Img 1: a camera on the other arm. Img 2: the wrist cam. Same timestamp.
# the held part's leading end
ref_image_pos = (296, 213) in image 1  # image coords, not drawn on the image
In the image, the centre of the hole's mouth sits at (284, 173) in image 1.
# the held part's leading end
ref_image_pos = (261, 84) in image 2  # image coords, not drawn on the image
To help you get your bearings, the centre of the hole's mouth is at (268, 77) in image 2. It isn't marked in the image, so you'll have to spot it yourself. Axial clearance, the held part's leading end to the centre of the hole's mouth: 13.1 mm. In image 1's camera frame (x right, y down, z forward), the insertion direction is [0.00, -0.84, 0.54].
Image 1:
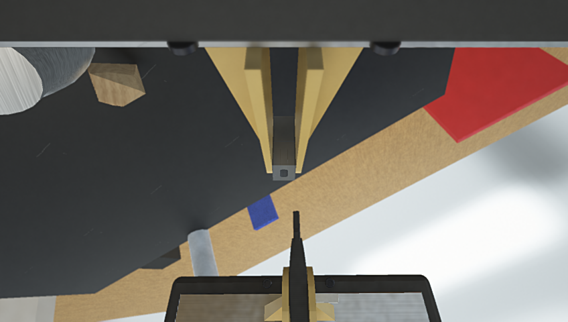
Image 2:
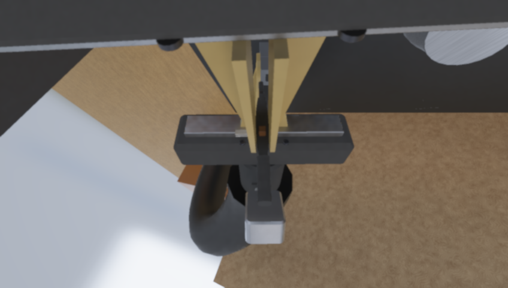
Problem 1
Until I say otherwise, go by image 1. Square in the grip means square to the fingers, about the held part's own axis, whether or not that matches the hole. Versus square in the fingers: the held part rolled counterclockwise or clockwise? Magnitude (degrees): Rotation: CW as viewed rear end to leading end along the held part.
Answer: Hard to tell from this view: probably between 28° clockwise and 6° counterclockwise. A closer look or another angle would help.
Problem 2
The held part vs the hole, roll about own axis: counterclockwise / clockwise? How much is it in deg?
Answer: Can't tell exactly from this view: somewhere between 24° clockwise and 10° counterclockwise. I'd look again from closer, or from another side.
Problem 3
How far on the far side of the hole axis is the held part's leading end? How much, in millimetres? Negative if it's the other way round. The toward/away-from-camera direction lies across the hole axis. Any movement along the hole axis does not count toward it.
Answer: 8
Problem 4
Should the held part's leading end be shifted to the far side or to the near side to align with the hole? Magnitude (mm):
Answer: 8 mm to the near side
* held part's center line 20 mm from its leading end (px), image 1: (297, 269)
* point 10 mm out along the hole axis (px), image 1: (284, 197)
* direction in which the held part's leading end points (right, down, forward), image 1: [0.00, -0.82, 0.57]
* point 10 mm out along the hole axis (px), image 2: (268, 90)
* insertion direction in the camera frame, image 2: [-0.01, -0.86, 0.51]
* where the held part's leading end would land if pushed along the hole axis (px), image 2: (260, 67)
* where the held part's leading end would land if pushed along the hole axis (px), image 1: (295, 182)
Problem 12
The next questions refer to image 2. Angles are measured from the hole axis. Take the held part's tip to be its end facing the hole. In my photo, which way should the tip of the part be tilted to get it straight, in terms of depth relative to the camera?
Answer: Away from the camera
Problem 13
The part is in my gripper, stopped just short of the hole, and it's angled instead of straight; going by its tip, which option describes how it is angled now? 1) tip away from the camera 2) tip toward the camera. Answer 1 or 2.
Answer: 2
